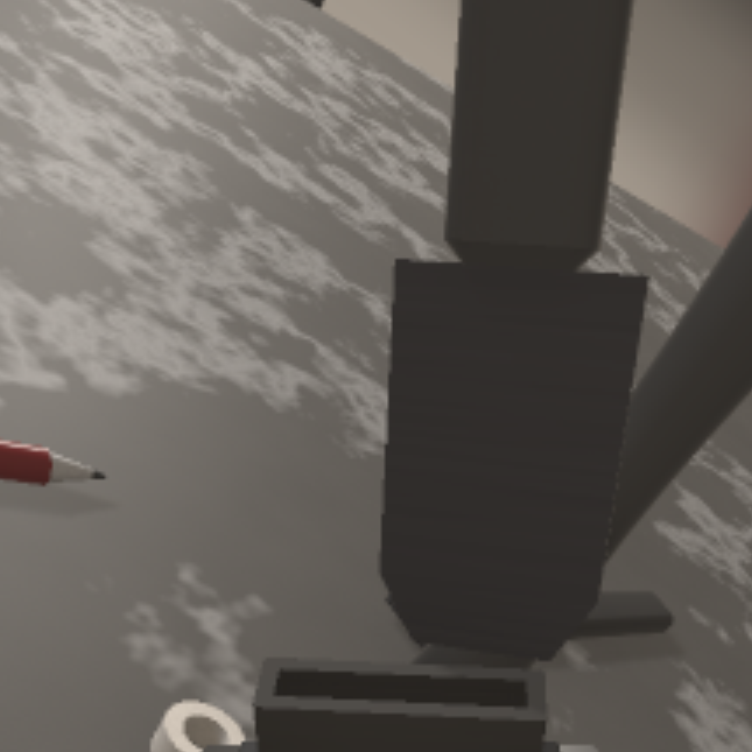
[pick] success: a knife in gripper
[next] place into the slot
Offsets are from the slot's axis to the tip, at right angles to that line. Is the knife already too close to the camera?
No
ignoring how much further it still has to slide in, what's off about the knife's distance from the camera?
it's too far
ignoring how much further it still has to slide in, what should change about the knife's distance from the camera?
make it closer
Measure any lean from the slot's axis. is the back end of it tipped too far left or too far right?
right
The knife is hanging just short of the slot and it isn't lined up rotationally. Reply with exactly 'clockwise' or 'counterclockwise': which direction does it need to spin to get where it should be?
counterclockwise
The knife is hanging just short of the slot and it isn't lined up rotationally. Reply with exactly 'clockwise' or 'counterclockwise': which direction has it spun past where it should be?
clockwise
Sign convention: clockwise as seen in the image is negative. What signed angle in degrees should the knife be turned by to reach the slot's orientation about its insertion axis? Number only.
12
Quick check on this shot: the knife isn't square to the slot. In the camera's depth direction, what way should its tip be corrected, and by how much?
Away from the camera, 17°
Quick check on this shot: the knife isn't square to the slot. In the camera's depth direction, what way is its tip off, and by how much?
Toward the camera, 17°
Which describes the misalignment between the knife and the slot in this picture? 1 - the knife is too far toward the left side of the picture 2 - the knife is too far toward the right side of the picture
2
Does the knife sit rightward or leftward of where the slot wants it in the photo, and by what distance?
Rightward, 9.3 mm
